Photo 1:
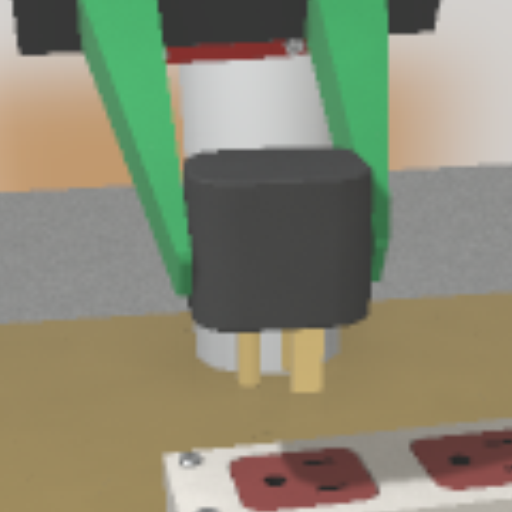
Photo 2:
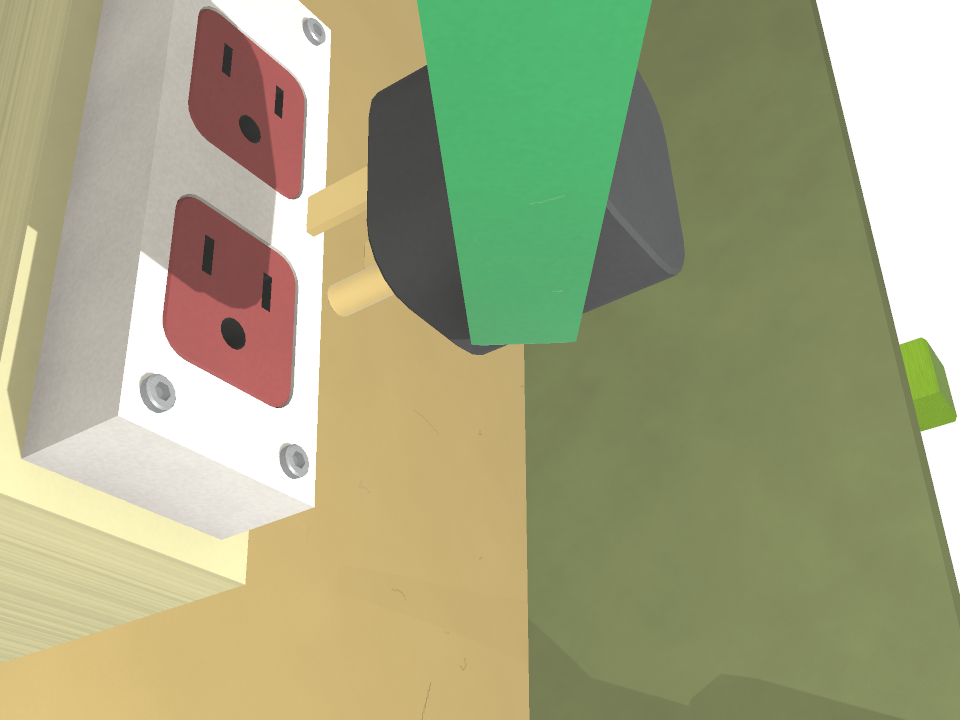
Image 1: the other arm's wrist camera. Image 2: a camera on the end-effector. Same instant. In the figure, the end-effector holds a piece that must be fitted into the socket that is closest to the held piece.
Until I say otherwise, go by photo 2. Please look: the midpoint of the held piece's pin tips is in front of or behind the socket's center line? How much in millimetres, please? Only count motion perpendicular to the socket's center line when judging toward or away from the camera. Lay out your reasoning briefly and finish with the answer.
Photo 2: tip at (337, 268), socket at (236, 301)
Photo 1: tip at (277, 382), socket at (302, 477)
Let g be the gap along the axis, d the offset away from photo 2's camera, and s the offset downward in photo 2
s ≈ 2.1 mm
In photo 2 it looks 14.7 mm out along the axis: 0.79 g + 0.61 d = 14.7
In photo 1 it looks 19.9 mm out along the axis: 0.89 g - 0.25 d - 0.37 s = 19.9
Solving: g = 22.0 mm, d = -4.4 mm
=> 4.4 mm in front
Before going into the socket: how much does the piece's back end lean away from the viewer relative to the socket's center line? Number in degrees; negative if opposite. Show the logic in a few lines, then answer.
If it were straight, the piece would be seen about 57° from end-on
It's seen about 59° from end-on
Its back end leans 59 - 57 = 2° away from the viewer, so its tip points toward the viewer
=> 2
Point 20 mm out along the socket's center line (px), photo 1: (299, 391)
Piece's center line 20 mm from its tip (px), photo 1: (276, 291)
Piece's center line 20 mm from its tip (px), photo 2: (451, 213)
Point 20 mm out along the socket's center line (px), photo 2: (334, 253)
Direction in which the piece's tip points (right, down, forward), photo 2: [-0.82, 0.34, 0.45]
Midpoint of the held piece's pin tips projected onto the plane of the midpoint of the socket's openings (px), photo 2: (226, 321)
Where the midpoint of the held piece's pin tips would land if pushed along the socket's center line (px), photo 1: (280, 476)
